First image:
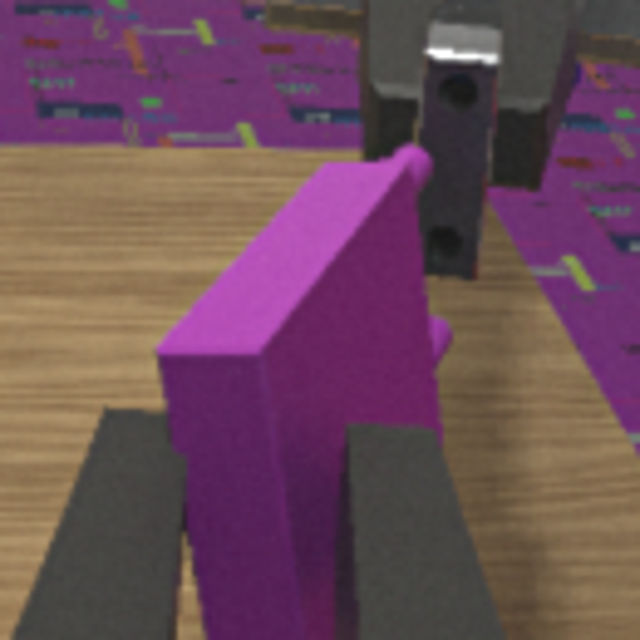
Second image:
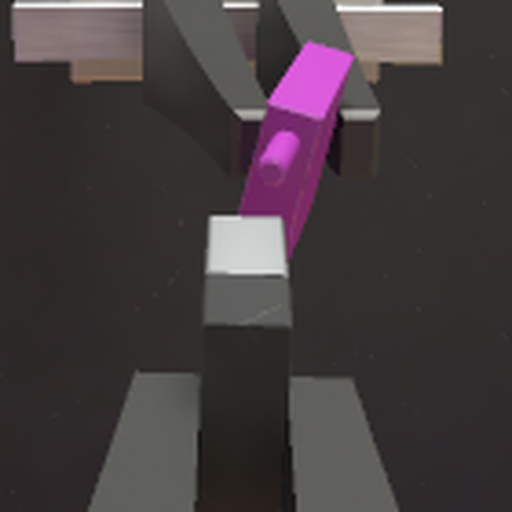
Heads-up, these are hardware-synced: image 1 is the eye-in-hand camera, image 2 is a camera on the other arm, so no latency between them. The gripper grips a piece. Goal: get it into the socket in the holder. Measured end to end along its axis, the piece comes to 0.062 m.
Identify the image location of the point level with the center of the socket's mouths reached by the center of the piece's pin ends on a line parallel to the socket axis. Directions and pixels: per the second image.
(256, 327)

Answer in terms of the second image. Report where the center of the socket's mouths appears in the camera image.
(241, 321)

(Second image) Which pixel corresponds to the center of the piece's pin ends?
(253, 234)

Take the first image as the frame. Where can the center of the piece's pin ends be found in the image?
(423, 249)

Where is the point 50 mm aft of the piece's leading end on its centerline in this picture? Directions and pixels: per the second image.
(300, 142)

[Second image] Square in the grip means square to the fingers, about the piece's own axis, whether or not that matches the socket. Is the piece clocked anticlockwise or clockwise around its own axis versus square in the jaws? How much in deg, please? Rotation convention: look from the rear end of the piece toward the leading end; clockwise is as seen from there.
anticlockwise, 12 degrees

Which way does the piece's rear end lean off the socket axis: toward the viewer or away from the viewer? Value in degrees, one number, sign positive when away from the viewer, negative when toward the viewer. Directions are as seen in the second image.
4

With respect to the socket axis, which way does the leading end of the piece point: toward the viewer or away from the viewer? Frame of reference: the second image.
toward

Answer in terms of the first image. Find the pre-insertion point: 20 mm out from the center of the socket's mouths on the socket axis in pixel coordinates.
(444, 218)

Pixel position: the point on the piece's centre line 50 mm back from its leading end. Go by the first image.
(282, 456)

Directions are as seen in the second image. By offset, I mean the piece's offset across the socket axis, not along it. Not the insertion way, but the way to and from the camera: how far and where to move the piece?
0.8 mm closer to the camera

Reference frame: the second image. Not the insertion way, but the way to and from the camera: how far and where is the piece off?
0.8 mm too far from the camera

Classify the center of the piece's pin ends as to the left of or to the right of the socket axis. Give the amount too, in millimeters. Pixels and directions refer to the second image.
right, 1.7 mm

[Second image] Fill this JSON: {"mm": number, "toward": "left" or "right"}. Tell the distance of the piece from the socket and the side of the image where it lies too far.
{"mm": 1.7, "toward": "right"}

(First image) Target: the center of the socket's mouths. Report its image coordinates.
(451, 169)

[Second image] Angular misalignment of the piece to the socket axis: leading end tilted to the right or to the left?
left

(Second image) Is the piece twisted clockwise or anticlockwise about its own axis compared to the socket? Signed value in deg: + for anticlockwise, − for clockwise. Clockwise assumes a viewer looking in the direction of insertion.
12

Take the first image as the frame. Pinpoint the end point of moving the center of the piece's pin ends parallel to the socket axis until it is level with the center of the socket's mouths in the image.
(435, 173)

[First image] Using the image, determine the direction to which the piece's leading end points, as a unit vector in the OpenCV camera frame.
[0.37, -0.34, 0.87]

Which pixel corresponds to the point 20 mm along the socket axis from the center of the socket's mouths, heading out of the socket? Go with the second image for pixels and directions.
(241, 256)

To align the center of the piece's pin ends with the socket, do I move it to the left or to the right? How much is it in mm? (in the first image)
right, 1.7 mm
